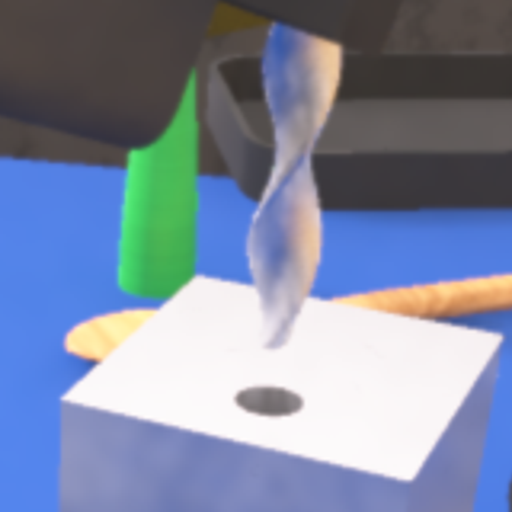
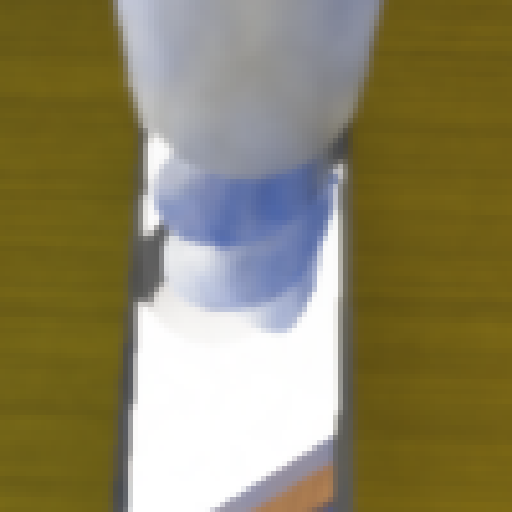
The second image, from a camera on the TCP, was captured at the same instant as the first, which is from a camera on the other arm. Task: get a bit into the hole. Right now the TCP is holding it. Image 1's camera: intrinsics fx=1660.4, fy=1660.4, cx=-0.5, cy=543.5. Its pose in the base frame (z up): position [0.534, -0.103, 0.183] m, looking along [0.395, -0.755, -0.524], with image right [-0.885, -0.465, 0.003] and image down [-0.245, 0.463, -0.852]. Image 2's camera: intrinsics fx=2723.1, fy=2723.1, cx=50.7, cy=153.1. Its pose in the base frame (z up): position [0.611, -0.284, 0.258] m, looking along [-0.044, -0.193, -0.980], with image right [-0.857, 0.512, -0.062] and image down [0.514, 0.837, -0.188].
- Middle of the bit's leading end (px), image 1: (275, 336)
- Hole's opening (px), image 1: (269, 401)
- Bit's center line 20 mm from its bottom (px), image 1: (288, 195)
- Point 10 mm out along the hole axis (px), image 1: (275, 336)
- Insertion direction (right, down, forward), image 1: [0.00, 0.85, 0.52]
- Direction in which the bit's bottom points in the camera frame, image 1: [0.00, 0.85, 0.52]
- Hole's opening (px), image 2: (211, 273)
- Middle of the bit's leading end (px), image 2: (241, 274)
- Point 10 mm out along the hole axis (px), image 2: (210, 250)
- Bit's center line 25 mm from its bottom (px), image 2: (243, 207)
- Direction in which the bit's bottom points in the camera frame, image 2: [0.06, 0.19, 0.98]
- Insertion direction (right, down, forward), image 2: [0.06, 0.19, 0.98]
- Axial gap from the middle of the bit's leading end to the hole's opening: 11.1 mm
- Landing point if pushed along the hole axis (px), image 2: (240, 298)
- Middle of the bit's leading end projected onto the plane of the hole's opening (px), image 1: (268, 409)
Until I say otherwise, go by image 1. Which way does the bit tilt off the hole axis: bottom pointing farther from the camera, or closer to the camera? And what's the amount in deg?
0°
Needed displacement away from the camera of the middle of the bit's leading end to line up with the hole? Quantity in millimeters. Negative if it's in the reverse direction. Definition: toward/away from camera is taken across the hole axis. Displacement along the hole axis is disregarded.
2.6
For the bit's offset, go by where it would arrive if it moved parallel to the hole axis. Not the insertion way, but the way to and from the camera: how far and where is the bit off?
2.6 mm too close to the camera
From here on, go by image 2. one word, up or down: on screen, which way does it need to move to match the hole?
up
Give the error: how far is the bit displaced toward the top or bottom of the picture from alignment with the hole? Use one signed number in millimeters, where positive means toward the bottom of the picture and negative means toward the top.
+1.7 mm
